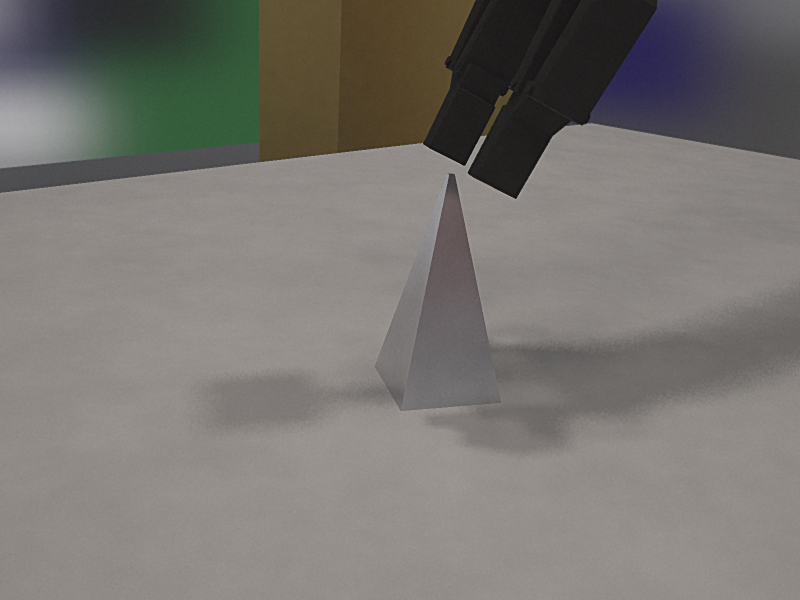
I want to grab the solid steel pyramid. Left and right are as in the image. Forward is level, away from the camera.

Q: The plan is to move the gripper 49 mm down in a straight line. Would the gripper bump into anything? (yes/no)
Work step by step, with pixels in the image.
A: Path of the gripper's tip: (465, 169) to (457, 278)
Height above the table: 101 mm to 52 mm
Nothing is in the way.
Answer: no
